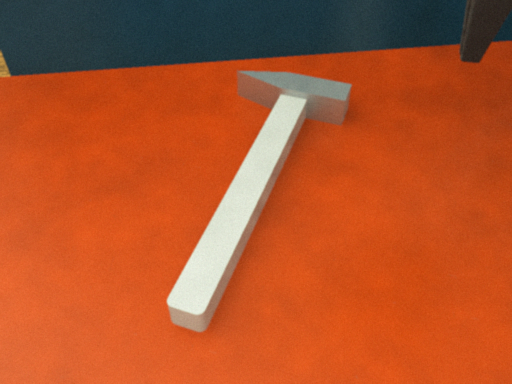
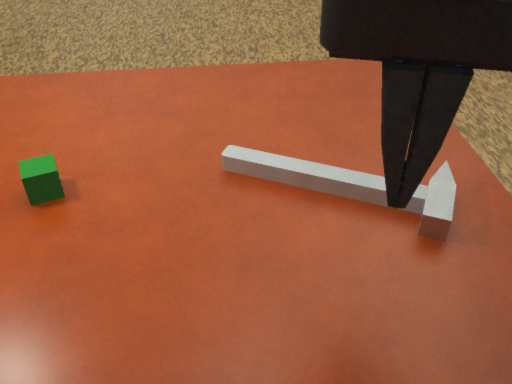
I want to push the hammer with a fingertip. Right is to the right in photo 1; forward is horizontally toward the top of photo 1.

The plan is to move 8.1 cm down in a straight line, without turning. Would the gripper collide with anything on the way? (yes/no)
no
